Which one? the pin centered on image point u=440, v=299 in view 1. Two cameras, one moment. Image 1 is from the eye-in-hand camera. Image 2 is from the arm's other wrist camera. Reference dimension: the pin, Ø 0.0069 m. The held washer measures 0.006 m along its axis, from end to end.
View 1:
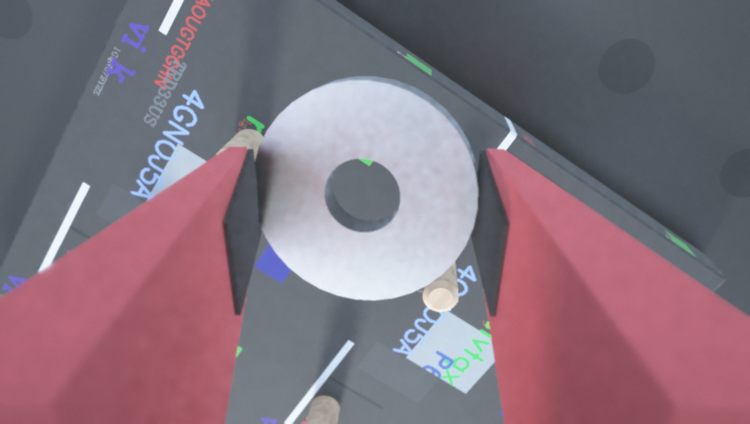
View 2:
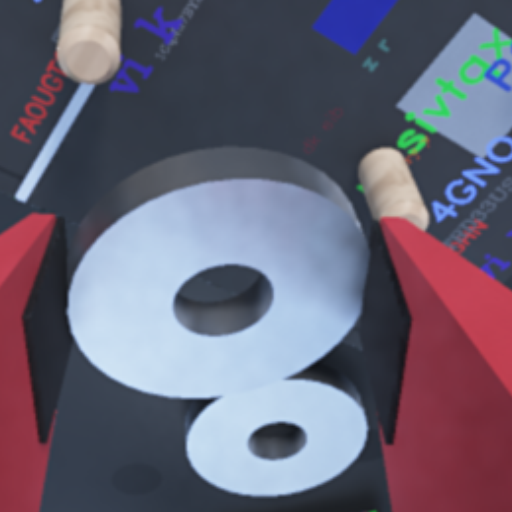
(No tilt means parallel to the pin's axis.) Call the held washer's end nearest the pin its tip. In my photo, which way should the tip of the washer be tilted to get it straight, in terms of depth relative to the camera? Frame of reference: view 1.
Toward the camera
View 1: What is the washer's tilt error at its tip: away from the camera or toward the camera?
The tip is off by 3.9° away from the camera.
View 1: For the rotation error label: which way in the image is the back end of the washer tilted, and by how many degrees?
Left, 5.1°
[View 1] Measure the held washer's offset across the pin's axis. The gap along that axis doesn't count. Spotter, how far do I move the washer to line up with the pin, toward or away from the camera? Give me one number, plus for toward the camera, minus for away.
-24.4 mm
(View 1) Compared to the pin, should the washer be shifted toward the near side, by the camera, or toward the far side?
Toward the far side, 24.4 mm.
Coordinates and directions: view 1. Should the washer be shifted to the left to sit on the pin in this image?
No
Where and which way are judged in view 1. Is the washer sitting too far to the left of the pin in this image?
Yes
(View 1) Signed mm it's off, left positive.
14.1 mm
